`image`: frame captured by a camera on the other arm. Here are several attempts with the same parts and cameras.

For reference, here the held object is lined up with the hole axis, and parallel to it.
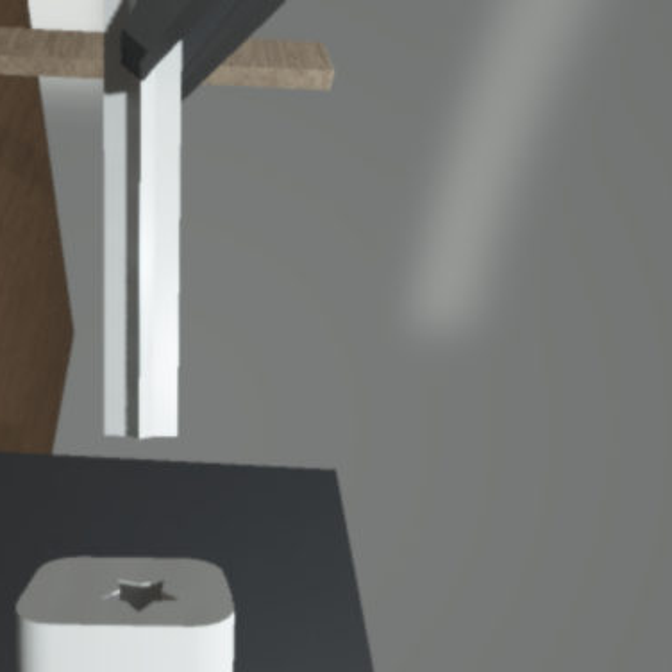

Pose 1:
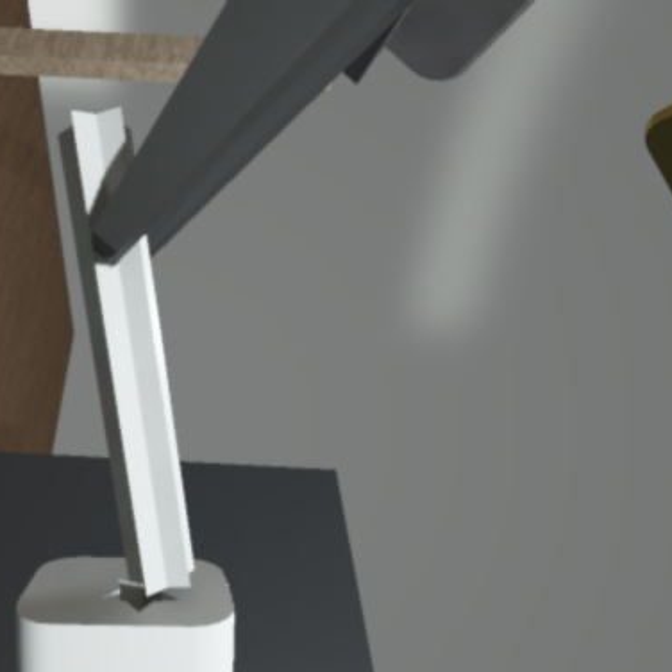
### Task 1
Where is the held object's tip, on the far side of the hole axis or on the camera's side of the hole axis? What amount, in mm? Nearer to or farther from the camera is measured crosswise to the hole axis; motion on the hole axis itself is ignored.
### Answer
Far side, 0.1 mm
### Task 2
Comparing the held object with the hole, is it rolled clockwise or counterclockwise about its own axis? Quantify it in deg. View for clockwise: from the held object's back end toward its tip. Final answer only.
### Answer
Clockwise, 26°
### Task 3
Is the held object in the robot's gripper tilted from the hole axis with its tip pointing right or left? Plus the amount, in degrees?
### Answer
Right, 9°
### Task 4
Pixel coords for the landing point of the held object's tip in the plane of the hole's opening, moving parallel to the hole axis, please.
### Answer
(163, 593)

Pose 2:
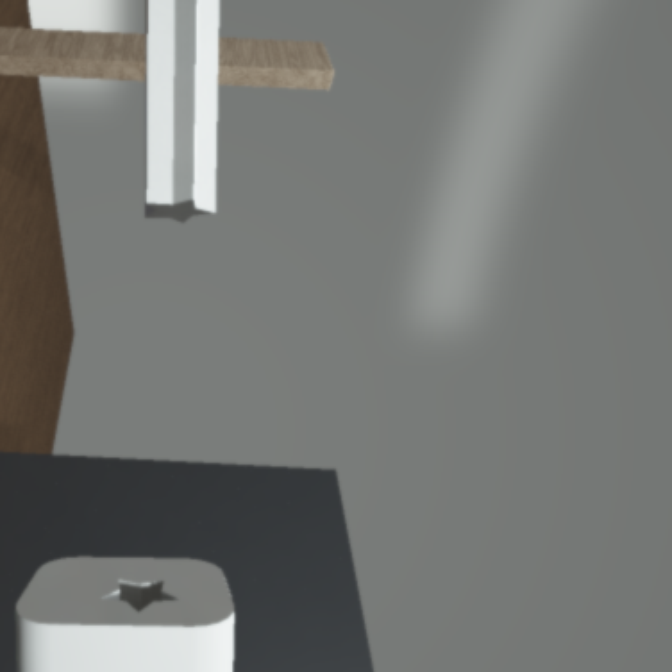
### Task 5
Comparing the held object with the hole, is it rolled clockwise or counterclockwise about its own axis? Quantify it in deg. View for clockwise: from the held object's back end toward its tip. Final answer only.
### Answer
Counterclockwise, 23°
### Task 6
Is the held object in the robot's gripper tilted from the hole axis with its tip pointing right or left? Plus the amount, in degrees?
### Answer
0°
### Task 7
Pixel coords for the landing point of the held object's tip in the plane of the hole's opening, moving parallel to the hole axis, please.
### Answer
(172, 593)

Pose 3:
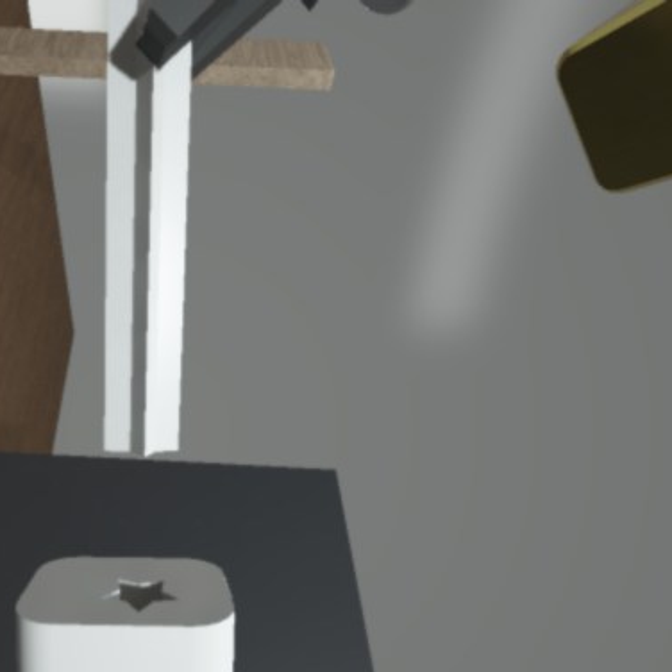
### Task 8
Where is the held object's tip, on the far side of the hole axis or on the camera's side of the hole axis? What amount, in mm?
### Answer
Camera's side, 2.2 mm
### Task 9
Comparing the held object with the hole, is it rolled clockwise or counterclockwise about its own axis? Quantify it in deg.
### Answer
Counterclockwise, 9°
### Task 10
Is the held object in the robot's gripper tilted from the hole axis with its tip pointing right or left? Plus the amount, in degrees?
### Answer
Left, 1°
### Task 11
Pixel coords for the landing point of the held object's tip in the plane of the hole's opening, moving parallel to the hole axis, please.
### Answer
(139, 598)

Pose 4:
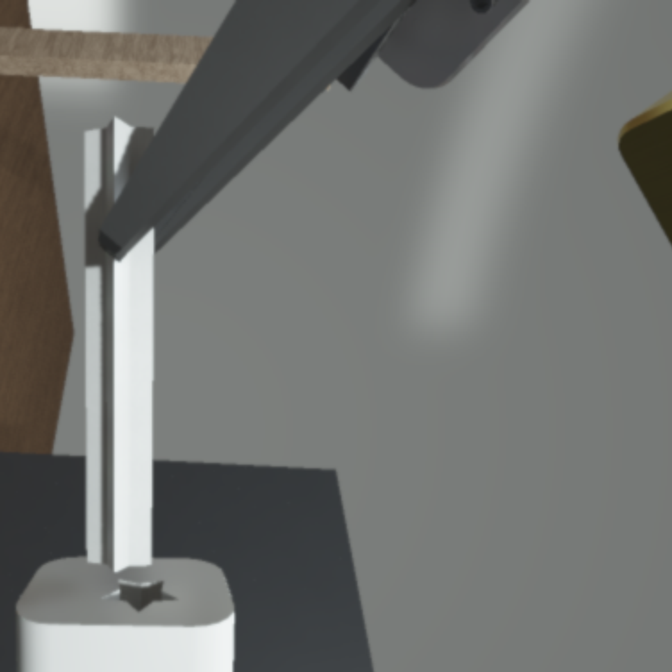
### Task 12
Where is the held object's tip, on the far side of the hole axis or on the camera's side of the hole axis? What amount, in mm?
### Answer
Far side, 6.6 mm
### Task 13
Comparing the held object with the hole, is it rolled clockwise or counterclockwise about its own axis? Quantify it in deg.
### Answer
Clockwise, 6°
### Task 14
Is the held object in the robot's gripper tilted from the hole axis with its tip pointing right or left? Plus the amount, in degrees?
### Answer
0°
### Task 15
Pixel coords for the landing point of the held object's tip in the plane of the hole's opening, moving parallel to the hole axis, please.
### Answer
(120, 578)

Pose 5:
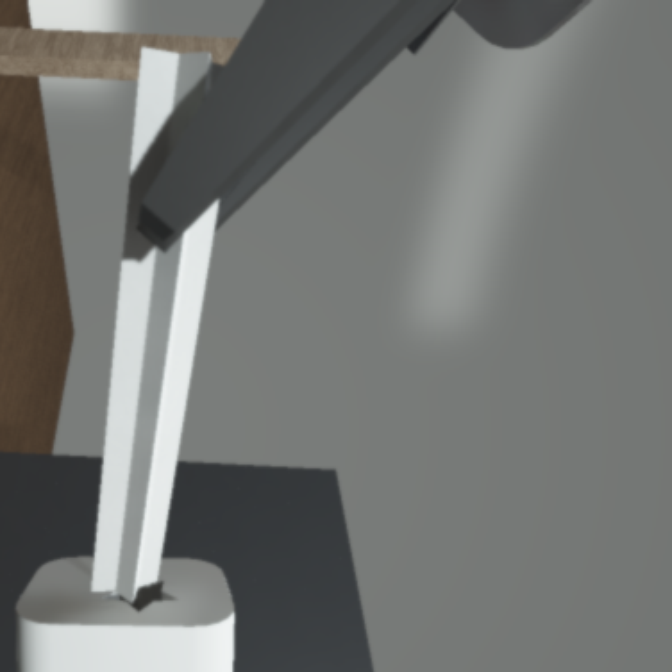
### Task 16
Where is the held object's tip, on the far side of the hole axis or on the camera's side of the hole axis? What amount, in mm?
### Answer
Far side, 1.1 mm
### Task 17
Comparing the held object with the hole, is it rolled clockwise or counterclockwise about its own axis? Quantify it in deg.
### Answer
Counterclockwise, 22°
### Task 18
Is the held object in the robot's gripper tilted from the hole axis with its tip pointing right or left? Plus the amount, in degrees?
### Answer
Left, 6°
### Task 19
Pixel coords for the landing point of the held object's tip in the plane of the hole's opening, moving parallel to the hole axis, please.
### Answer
(121, 590)

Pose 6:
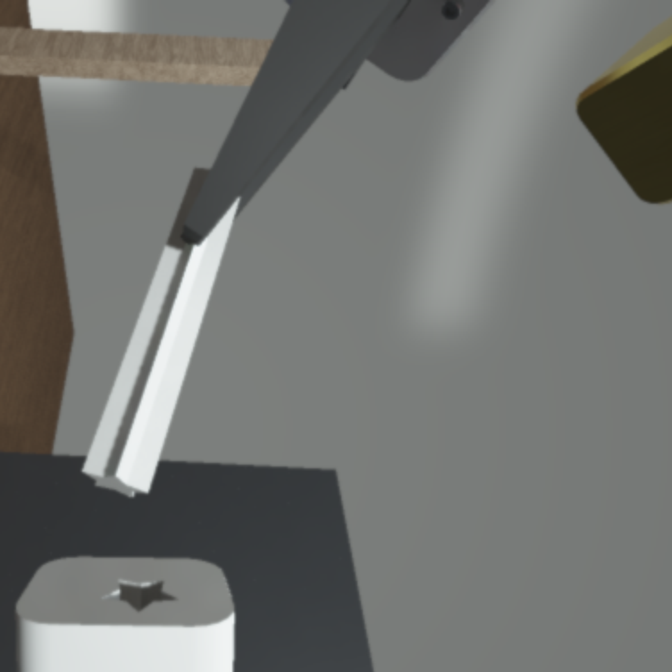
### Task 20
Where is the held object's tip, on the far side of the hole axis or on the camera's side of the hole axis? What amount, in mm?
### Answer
Far side, 2.6 mm
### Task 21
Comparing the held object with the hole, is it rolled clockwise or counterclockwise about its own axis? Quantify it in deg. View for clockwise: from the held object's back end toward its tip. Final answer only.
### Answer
Counterclockwise, 3°
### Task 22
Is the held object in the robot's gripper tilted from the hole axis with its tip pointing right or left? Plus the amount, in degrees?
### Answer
Left, 18°
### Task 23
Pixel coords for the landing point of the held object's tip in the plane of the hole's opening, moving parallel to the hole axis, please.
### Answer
(114, 587)

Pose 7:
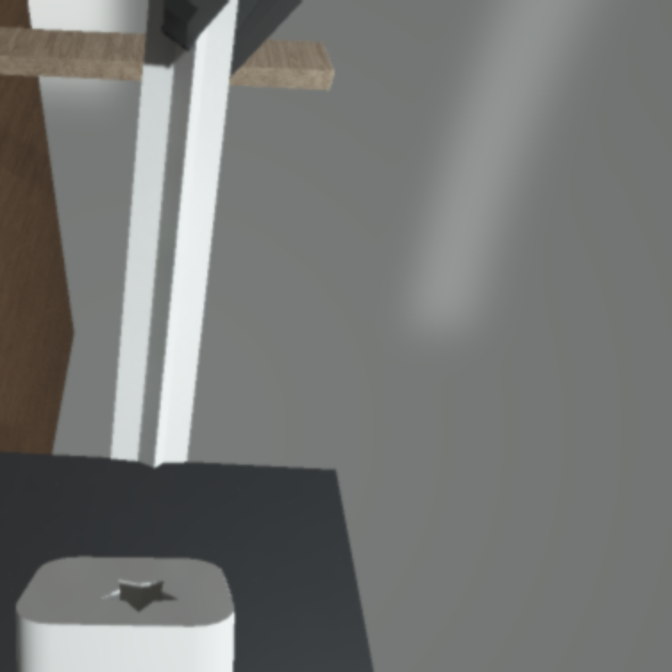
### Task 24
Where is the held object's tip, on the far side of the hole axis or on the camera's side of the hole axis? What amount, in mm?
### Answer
Camera's side, 5.9 mm
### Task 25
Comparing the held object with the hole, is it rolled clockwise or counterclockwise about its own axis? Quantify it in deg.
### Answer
Counterclockwise, 12°
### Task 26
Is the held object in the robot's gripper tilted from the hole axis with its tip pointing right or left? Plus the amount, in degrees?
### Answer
Left, 5°
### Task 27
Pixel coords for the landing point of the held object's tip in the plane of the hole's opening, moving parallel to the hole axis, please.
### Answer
(146, 608)
